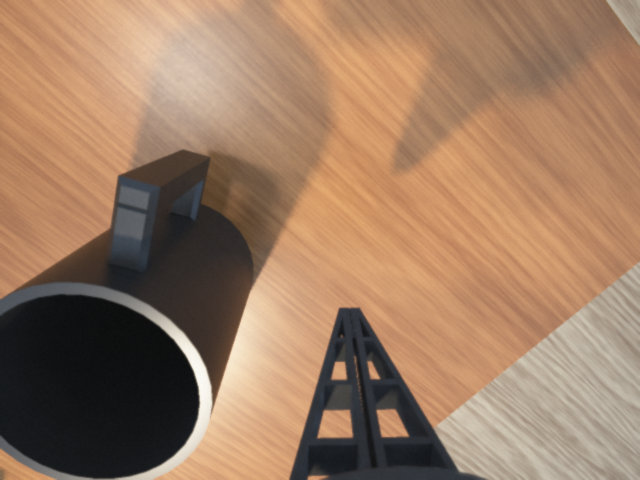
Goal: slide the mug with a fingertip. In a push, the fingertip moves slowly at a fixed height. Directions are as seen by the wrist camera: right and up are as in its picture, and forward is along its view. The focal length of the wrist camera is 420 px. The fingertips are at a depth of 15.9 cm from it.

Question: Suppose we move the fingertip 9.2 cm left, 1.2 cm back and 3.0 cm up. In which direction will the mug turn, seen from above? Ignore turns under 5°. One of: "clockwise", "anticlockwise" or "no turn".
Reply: anticlockwise
